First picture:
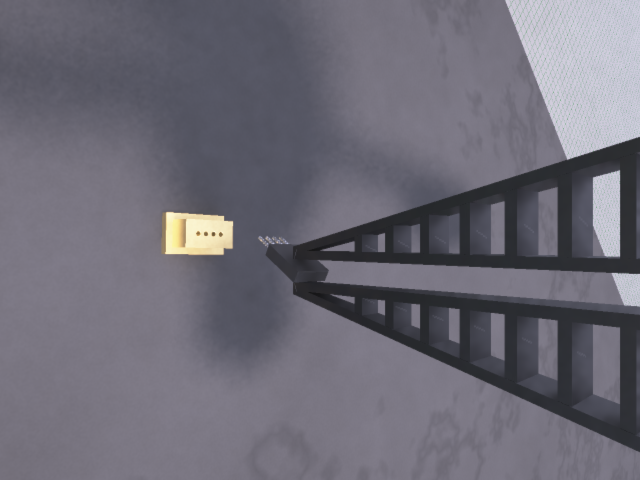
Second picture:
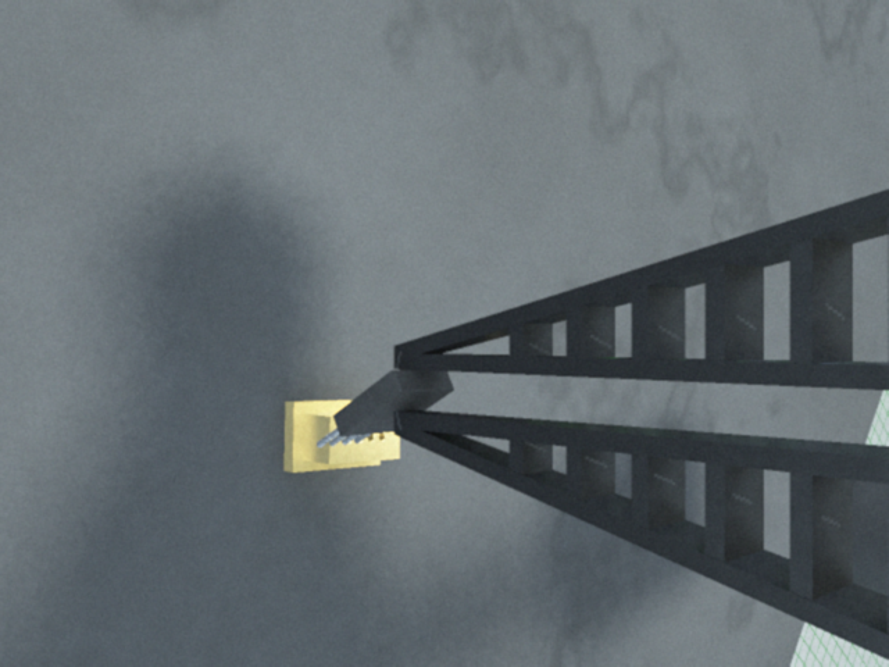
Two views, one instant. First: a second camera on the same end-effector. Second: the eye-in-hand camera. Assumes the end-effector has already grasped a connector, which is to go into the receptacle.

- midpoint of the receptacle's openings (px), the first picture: (210, 234)
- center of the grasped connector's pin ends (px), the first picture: (270, 237)
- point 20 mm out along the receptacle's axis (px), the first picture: (251, 233)
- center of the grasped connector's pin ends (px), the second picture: (338, 443)
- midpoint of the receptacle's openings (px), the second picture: (365, 438)
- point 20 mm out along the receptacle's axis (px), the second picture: (445, 447)
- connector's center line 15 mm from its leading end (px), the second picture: (395, 400)
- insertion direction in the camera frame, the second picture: [-0.70, 0.00, 0.72]
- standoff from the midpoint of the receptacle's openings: 10.3 mm
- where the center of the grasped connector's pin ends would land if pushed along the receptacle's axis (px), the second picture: (299, 437)
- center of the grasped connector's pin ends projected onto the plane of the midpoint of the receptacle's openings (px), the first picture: (249, 237)

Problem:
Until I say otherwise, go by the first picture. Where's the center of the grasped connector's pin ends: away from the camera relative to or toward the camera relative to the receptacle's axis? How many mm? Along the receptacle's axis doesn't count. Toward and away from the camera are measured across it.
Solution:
14.2 mm away

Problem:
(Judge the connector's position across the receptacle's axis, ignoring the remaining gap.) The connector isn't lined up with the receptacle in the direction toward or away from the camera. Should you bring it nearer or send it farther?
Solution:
Nearer

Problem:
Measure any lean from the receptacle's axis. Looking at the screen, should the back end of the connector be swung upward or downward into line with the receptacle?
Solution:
upward

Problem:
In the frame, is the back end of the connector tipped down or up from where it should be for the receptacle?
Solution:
down

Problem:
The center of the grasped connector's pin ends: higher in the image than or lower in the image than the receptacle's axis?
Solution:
lower

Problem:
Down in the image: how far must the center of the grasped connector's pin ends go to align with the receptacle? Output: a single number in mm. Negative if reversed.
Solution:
-1.3

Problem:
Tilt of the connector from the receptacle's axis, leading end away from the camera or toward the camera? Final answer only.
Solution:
away
